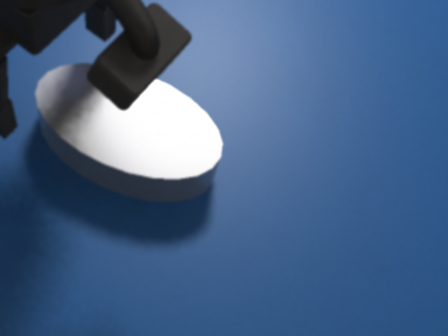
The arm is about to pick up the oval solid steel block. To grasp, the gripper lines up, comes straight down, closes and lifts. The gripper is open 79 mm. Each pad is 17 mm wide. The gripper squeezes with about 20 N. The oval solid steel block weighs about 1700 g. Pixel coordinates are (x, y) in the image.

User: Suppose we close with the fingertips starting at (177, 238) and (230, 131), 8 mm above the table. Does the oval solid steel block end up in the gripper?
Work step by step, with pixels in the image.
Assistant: Way in: clear.
The fingers overlap it by 27 mm from their tips.
They meet a corner or a slope.
That's too steep for friction to hold.
Answer: No.
